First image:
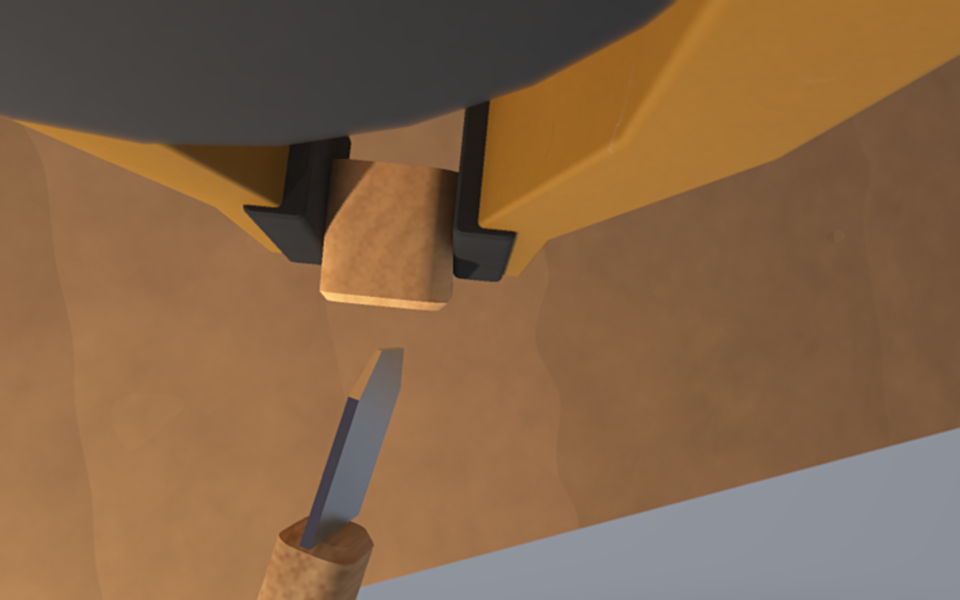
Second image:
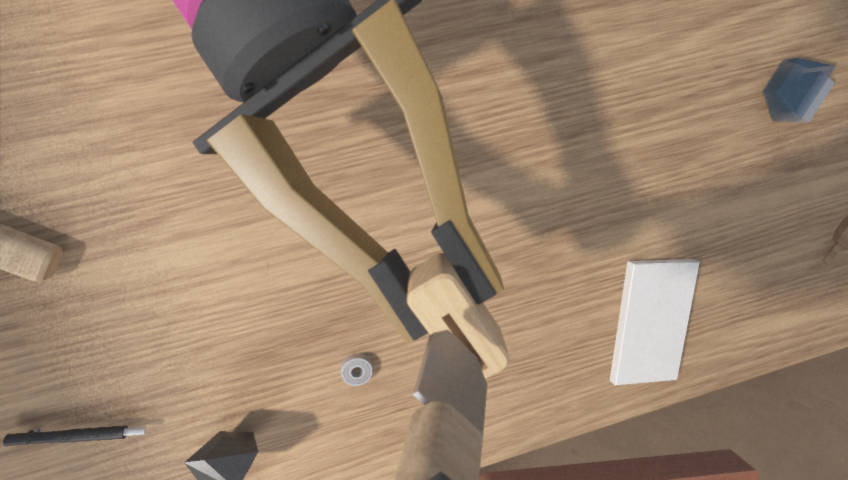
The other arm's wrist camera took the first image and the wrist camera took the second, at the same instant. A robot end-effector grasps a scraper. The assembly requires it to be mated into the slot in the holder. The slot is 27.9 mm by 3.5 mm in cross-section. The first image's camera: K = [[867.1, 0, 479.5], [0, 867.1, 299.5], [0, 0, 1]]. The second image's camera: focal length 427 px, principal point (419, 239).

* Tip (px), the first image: (390, 348)
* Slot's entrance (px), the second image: (465, 343)
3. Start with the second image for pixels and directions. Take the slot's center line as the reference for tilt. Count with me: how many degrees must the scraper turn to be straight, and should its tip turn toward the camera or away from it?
5 degrees, away from the camera.
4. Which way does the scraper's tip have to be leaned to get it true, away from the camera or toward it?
Away
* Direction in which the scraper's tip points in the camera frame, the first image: [0.31, -0.95, -0.02]
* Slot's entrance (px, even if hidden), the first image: (392, 298)
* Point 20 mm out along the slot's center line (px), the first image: (381, 408)
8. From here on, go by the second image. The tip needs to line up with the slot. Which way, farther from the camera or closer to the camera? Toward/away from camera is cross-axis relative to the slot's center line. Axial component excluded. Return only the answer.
Farther
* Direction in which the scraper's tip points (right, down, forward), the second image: [0.20, -0.44, 0.88]
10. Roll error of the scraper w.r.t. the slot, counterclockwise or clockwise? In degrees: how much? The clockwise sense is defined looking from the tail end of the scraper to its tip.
Counterclockwise, 11°
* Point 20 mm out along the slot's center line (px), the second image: (470, 378)
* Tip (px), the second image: (461, 344)
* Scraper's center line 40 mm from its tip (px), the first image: (319, 564)
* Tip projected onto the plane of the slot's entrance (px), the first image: (395, 300)
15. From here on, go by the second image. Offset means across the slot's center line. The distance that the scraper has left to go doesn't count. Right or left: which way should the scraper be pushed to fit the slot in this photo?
It should be pushed to the right.
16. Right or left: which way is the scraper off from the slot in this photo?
It's off to the left.
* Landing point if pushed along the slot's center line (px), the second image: (459, 330)
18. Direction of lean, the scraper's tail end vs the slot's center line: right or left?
Left
